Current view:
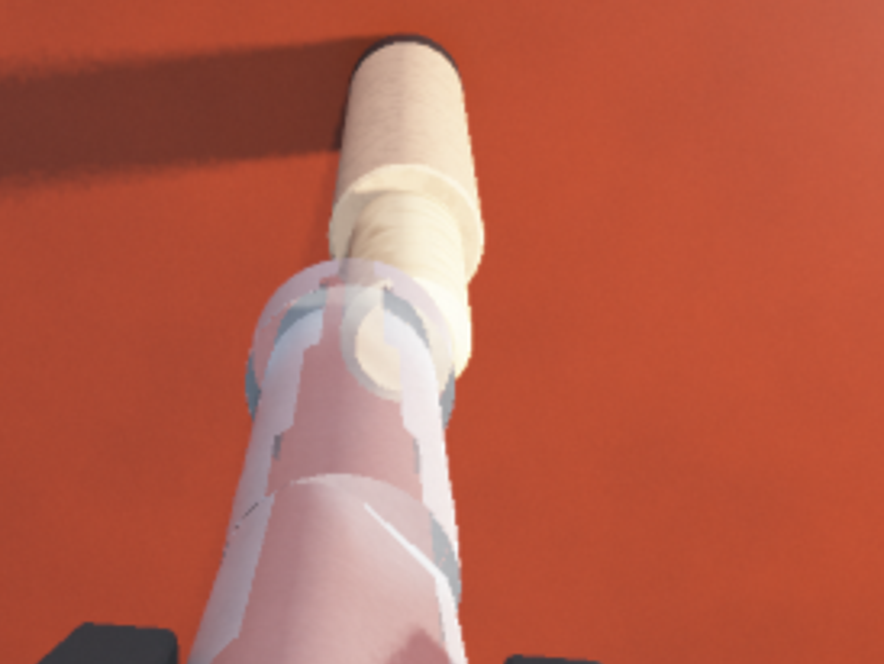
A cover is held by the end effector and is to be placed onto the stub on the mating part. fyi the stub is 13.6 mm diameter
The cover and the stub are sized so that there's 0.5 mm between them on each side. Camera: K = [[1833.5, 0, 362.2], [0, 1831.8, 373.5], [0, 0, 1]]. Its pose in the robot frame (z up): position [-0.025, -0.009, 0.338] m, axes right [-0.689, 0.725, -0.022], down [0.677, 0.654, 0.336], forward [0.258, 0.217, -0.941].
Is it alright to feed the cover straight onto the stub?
Not yet. Move the cover 5 mm right and 4 mm to the far side. Then push it straight on.

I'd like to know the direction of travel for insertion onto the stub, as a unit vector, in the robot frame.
[0.00, 0.00, -1.00]

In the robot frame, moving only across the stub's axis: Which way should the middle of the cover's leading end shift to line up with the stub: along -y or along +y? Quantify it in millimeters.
+y, 6 mm

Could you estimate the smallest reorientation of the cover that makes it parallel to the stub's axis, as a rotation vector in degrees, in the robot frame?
[0, 2, 0]

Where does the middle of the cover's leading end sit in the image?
(352, 353)

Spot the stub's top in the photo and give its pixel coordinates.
(405, 344)

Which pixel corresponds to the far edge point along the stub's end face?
(403, 391)

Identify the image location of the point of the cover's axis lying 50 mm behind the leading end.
(340, 575)

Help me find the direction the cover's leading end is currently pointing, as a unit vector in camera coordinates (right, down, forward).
[0.01, -0.31, 0.95]

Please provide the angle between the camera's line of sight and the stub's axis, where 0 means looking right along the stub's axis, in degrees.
19°

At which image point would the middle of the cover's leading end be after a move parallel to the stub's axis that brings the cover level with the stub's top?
(356, 306)

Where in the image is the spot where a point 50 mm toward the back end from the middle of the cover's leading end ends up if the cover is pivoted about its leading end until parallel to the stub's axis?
(332, 591)
